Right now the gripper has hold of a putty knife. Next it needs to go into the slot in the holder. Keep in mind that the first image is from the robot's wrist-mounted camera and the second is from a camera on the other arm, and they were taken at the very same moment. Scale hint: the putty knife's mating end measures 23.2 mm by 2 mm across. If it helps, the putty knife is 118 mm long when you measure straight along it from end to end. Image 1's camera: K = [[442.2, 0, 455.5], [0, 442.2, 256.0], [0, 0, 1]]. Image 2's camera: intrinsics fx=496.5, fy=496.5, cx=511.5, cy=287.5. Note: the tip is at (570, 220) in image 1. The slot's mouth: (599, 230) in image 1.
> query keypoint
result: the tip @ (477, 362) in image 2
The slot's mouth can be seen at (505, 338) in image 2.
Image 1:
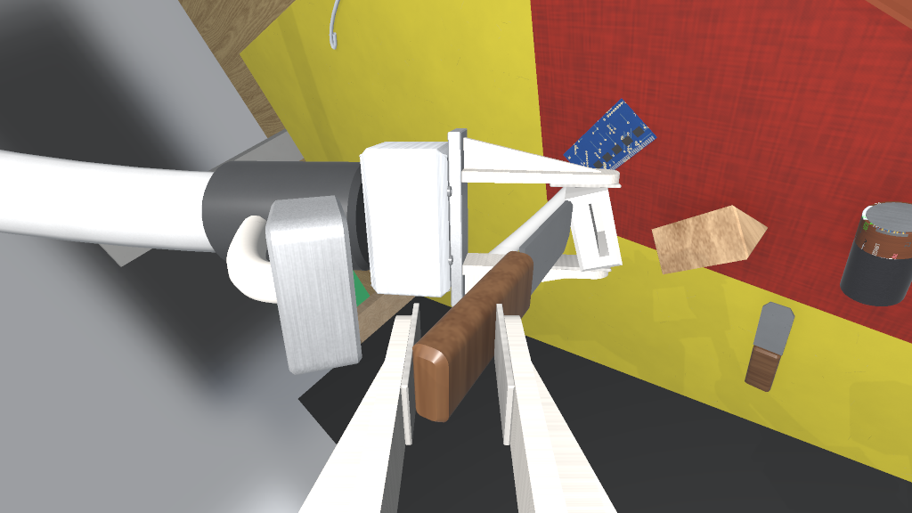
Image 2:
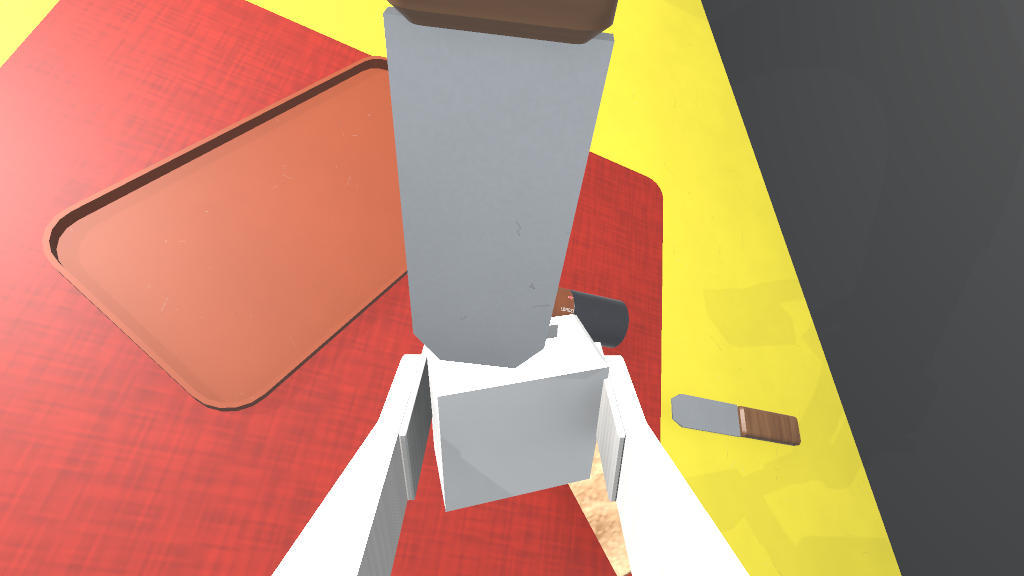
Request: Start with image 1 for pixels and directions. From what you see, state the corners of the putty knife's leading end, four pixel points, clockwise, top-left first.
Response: (571, 204), (573, 205), (569, 235), (567, 234)
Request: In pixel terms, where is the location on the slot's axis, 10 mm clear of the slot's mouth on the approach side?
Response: (600, 237)
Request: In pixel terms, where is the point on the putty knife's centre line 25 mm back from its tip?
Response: (552, 241)
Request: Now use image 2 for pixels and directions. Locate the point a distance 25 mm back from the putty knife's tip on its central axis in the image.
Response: (483, 268)
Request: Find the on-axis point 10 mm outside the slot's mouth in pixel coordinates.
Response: (507, 300)
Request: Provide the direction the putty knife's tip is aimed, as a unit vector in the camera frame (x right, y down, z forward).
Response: [-0.09, 0.68, 0.73]
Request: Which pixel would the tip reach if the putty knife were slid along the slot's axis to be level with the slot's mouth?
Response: (478, 379)
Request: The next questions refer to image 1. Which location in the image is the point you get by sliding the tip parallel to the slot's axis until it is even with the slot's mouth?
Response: (570, 217)
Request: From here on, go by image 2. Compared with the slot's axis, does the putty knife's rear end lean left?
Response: No
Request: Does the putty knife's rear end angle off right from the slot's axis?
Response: Yes
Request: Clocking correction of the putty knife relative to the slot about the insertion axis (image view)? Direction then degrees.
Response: CCW 19 deg
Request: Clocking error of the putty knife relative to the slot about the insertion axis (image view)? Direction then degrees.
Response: CW 19 deg
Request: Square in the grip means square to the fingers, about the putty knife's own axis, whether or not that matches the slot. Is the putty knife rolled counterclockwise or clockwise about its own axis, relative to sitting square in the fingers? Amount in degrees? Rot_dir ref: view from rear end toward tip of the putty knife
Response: 0°
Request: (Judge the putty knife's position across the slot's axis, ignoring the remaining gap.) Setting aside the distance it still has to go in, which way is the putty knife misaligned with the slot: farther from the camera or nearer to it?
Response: Nearer
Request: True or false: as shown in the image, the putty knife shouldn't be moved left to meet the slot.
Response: True
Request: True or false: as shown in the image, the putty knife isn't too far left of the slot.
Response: False
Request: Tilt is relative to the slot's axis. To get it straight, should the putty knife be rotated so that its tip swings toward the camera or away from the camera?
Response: Toward the camera
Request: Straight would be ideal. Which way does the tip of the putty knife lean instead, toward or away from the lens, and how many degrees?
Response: Away from the lens, 14°
